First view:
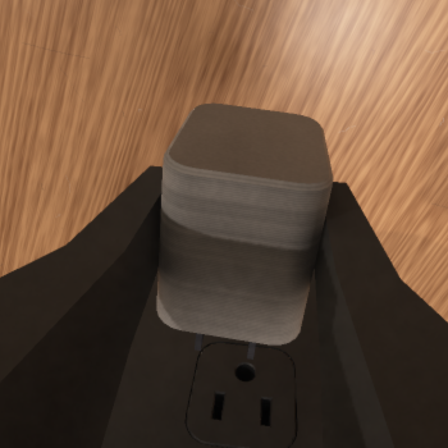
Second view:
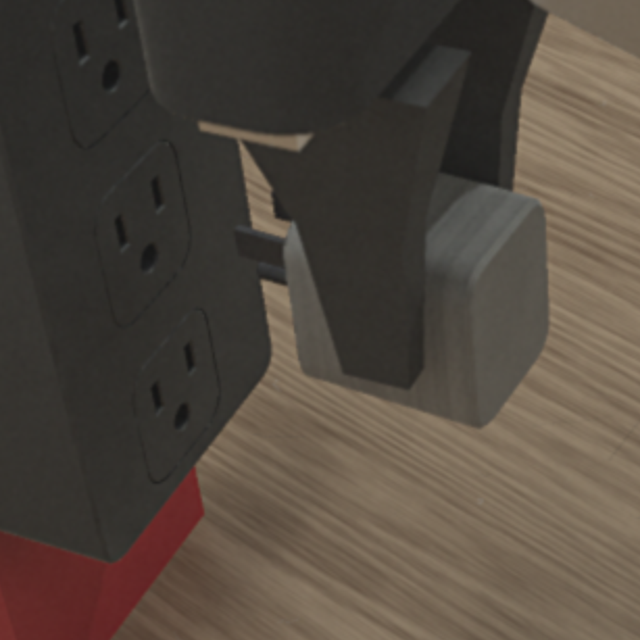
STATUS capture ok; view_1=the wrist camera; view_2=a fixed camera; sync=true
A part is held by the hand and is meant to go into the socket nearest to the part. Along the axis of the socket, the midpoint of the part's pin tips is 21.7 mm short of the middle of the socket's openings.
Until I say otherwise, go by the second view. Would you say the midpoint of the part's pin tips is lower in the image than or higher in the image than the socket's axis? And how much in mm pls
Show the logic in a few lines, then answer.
Tip at (258,242), socket at (144,234)
Gap along the axis ≈ 21.7 mm
Pushed straight in, it lands at (159,218)
Its miss has a component of 18.3 px up in the image
Scale that way ≈ 5.2 px/mm
Offset = 18.3 / 5.2 = 3.5 mm
=> higher, 3.5 mm
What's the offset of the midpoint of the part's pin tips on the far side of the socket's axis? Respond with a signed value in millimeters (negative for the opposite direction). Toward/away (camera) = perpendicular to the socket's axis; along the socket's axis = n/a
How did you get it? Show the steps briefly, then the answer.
The second view: tip at (258,242), socket at (144,234)
The first view: tip at (227,328), socket at (243,390)
Let g be the gap along the axis, d the offset away from the second view's camera, and s the offset downward in the second view
s ≈ -3.5 mm
In the second view it looks 20.8 mm out along the axis: 0.87 g + 0.5 d = 20.8
In the first view it looks -5.3 mm across the axis (right is positive): -0.73 d + 0.69 s = -5.3
Solving: g = 21.6 mm, d = 4.0 mm
=> 4.0
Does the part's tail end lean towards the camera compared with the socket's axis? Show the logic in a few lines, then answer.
Tip at (258,242)
50 mm back along its center line: (492,309)
If it were straight, that would be at (499,300)
The difference has a component of 3.8 px towards the camera
At about 1.86 px/mm, that's 3.8 / 1.86 = 2.0 mm
Its tail end leans asin(2.0 / 50) = 2° that way, so its tip points away from the camera
=> yes
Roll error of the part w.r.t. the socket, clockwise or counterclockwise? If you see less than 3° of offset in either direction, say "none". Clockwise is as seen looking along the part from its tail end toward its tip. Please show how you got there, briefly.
Across its tip, its midline runs from (253,207) to (263,276)
Matched to the socket, that would run from (253,208) to (263,275)
So it's rolled about 1° clockwise
=> none
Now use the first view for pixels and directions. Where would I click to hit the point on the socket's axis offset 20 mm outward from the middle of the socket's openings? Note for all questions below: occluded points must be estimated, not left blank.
(248,336)
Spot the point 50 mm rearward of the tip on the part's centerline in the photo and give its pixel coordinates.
(251,153)
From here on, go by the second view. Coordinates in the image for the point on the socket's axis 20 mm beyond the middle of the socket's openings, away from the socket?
(236,256)
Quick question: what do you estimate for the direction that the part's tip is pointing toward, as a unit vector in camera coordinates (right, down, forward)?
[-0.91, -0.25, 0.32]
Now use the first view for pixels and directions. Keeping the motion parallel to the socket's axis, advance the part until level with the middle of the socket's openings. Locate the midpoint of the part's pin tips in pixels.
(224,387)
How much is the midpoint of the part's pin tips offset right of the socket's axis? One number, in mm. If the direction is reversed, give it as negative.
-5.3
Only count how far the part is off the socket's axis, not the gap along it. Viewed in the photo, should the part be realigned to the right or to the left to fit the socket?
Right
